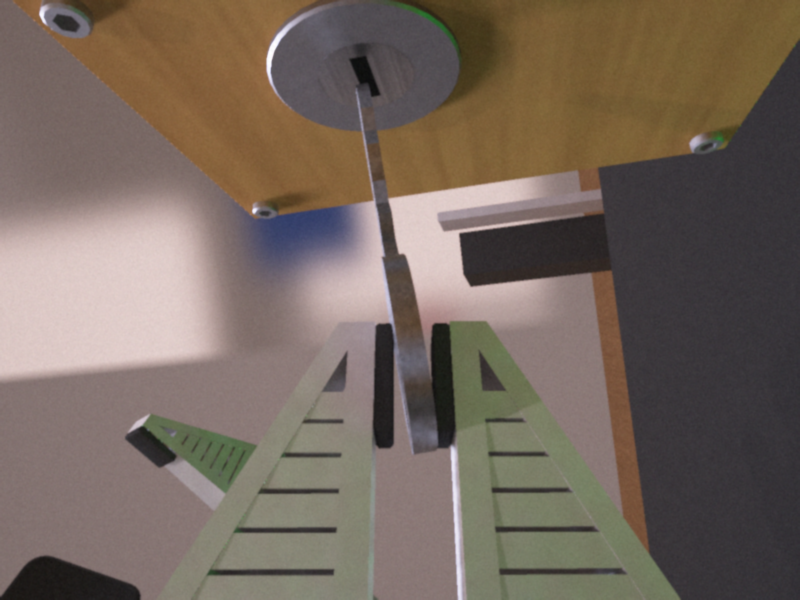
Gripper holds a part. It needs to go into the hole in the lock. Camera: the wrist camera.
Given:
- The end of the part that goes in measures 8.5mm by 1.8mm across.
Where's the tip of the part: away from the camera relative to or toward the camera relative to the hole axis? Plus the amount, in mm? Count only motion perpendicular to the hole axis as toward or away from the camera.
toward, 1.9 mm
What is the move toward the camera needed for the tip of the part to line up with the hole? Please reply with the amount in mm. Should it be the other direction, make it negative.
-1.9
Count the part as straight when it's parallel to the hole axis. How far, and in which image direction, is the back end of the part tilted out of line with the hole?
6° to the right
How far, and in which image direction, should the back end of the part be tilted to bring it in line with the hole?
6° to the left
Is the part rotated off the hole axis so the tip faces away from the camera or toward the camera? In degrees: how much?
away, 1 degree
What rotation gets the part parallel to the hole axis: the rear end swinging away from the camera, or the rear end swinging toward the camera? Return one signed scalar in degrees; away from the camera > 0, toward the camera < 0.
+1
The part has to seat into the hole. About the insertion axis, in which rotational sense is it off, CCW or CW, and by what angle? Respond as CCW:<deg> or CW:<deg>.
CW:11
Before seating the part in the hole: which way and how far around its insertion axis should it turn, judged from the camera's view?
counterclockwise 11°
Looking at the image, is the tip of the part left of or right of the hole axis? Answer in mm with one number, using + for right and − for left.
-0.6
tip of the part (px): [362, 89]
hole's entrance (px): [365, 77]
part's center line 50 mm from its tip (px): [422, 437]
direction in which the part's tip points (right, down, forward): [-0.16, -0.94, 0.29]
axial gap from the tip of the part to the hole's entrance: 3.5 mm
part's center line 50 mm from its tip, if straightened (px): [380, 442]
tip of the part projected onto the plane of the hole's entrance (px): [361, 69]
